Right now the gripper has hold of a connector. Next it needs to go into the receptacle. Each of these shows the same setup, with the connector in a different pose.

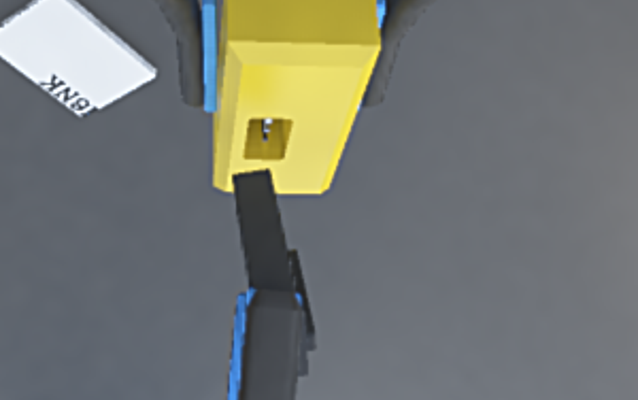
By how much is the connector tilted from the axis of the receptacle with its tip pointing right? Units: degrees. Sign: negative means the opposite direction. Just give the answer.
-7
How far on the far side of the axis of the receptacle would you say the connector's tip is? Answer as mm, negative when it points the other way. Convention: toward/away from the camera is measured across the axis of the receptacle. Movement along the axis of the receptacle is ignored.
+2
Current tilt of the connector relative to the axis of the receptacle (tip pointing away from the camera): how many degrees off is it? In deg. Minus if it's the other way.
+19
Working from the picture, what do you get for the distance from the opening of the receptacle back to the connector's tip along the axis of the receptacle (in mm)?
9 mm

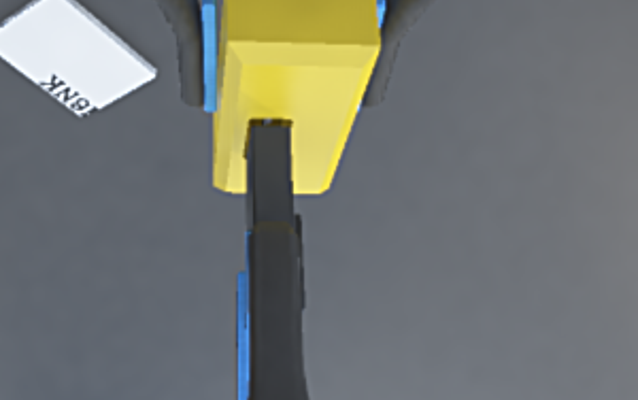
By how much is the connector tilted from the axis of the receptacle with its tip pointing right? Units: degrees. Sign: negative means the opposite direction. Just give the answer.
0
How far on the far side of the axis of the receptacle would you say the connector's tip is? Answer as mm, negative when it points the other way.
0
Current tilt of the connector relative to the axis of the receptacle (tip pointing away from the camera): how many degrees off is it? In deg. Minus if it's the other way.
0
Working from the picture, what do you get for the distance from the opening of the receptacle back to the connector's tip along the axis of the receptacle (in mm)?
1 mm

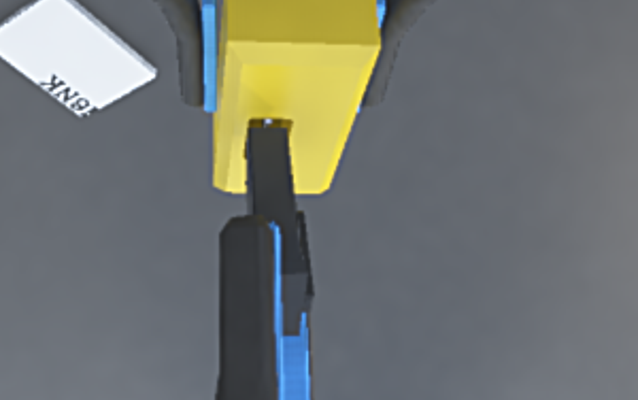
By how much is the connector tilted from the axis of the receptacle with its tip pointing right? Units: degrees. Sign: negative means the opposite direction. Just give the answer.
-3
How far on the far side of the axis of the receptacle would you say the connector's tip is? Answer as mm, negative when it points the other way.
-2
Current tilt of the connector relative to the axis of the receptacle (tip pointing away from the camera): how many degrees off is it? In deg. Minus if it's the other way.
+16
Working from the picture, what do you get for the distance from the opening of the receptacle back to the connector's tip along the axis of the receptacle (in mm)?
3 mm
